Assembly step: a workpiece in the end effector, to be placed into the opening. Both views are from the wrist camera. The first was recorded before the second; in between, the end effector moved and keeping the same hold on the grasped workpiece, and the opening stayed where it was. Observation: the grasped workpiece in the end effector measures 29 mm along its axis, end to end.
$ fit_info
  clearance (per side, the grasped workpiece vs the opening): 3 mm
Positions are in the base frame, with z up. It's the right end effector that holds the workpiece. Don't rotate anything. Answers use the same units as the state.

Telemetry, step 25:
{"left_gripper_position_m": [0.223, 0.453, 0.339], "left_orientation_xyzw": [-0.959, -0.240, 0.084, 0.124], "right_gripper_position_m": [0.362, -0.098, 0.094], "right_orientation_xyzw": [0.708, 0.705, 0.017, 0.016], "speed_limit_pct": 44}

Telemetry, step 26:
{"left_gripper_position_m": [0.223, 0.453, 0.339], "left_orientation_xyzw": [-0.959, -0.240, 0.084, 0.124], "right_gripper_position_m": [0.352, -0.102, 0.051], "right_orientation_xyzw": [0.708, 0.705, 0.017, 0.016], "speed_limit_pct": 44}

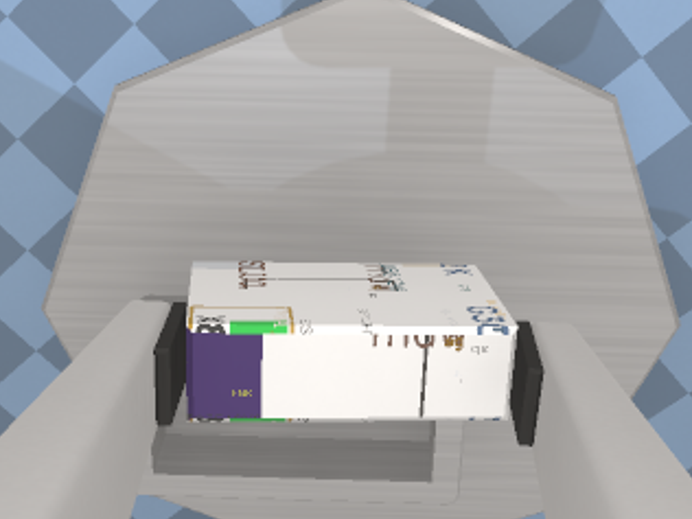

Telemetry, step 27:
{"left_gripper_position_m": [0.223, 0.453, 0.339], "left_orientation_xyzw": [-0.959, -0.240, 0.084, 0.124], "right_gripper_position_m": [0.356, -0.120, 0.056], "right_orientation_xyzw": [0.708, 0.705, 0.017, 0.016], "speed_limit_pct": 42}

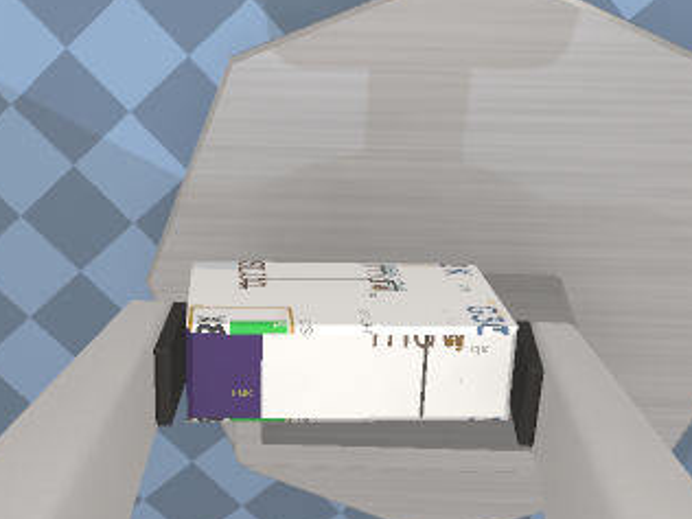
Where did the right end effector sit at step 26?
[0.352, -0.102, 0.051]

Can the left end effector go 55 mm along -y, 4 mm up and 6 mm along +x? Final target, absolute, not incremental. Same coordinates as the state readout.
[0.229, 0.398, 0.343]

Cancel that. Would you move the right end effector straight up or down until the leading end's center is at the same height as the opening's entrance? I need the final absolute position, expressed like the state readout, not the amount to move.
[0.356, -0.120, 0.045]
